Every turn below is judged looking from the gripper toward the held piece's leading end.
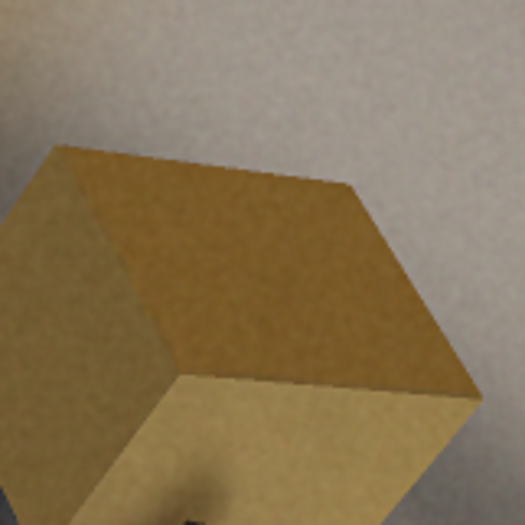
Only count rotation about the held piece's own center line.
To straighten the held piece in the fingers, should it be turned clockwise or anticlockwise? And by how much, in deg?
13° anticlockwise

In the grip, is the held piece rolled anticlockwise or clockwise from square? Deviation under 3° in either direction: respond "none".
clockwise
